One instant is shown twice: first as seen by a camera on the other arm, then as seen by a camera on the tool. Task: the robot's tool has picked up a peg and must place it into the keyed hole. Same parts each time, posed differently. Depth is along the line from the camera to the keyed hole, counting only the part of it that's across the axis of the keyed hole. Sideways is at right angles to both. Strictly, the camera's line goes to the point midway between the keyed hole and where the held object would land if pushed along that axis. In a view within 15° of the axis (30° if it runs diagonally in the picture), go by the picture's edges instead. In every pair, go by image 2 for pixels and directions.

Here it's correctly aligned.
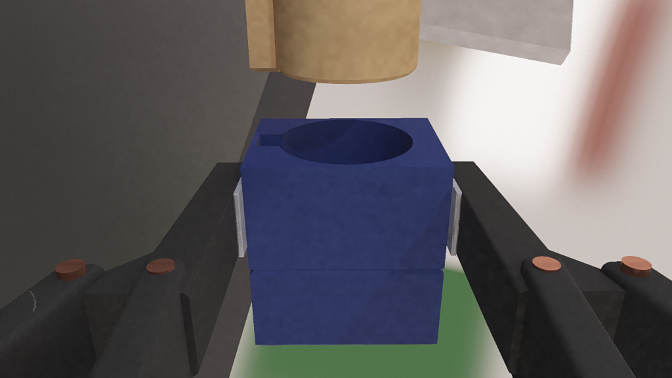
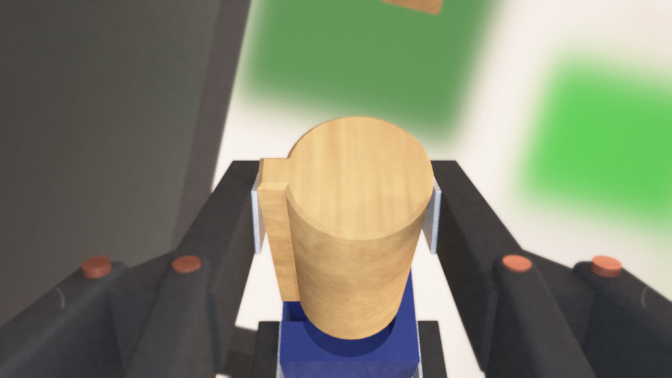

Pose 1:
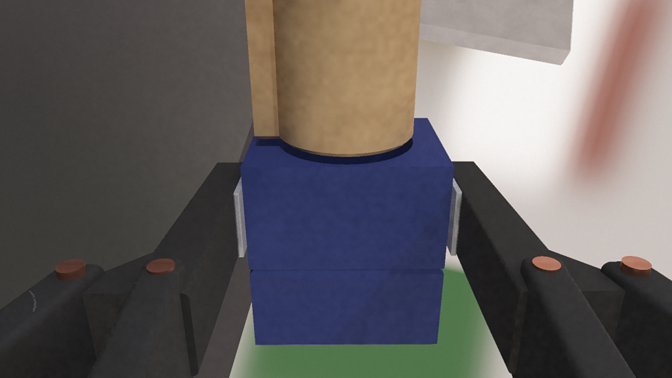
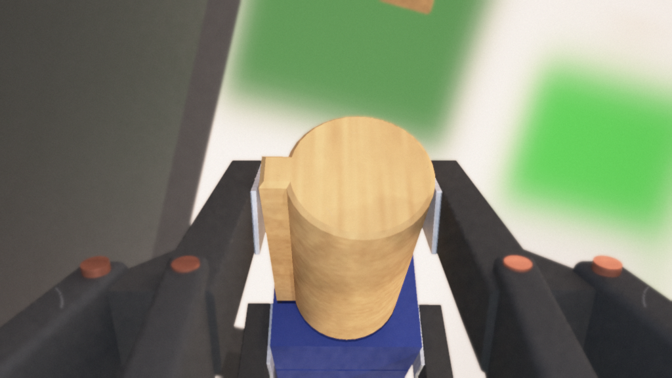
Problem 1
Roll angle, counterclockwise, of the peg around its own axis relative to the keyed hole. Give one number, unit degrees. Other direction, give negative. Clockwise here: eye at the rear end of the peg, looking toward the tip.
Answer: 0
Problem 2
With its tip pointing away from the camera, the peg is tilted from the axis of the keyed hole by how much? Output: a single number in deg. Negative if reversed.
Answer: 0
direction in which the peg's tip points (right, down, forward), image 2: [-0.03, 0.55, 0.83]

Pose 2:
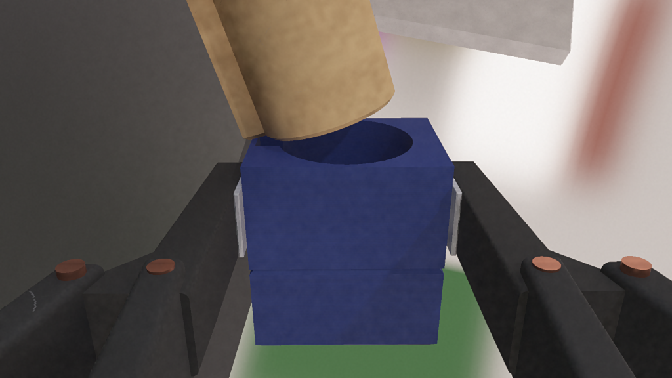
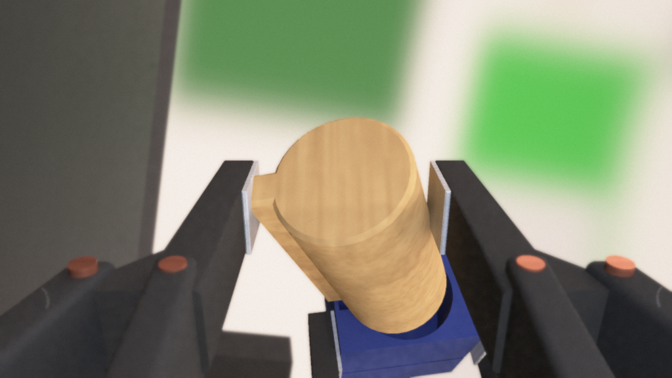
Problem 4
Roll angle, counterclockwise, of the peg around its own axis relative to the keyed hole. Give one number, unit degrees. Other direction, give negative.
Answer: -8
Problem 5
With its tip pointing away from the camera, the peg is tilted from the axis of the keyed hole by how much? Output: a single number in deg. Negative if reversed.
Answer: +8
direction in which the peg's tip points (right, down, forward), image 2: [0.27, 0.50, 0.82]

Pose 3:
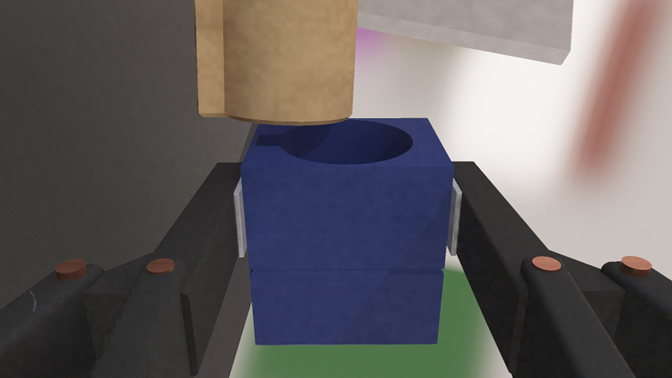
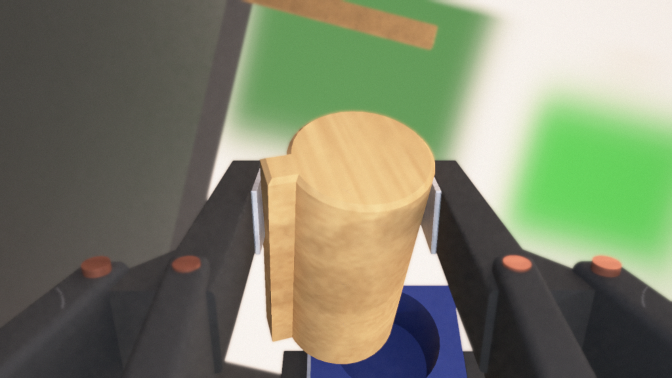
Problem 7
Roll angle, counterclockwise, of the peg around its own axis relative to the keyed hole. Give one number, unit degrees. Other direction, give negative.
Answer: +16
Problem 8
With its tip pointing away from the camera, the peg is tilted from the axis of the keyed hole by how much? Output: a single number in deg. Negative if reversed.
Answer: -8
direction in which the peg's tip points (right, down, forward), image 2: [-0.07, 0.71, 0.70]

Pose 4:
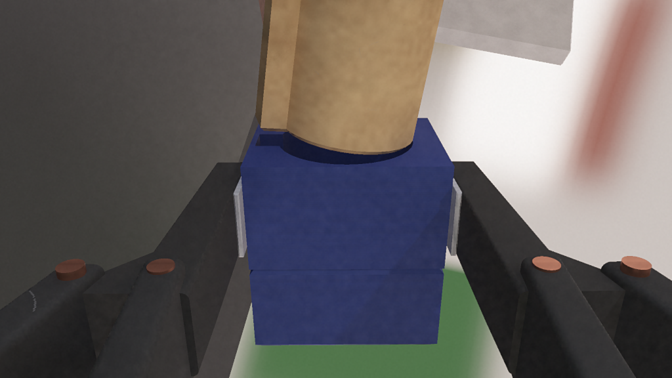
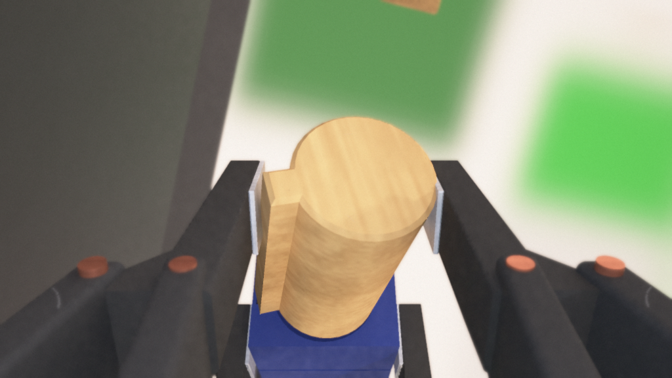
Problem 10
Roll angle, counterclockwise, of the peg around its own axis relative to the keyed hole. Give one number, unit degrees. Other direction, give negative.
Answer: +16
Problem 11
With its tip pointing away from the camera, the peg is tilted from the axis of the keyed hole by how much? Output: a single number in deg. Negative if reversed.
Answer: +1
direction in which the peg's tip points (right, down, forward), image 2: [-0.15, 0.54, 0.83]

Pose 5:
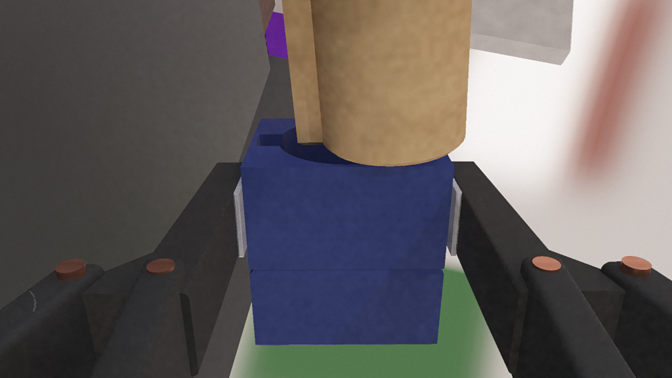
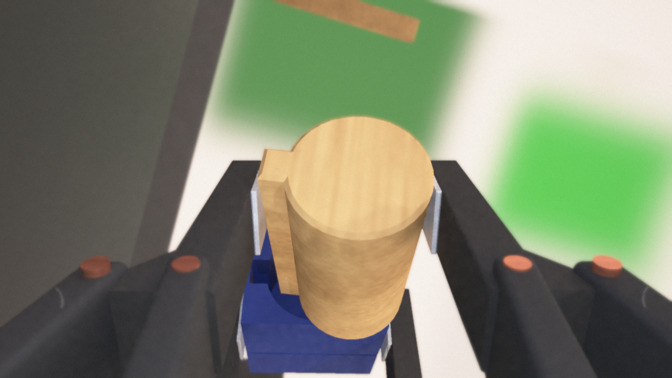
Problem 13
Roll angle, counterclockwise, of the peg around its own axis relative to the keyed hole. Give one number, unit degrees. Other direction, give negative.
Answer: -7
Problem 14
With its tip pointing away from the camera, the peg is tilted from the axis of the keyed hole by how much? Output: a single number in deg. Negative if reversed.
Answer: +3
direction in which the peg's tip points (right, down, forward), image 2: [0.00, 0.55, 0.83]
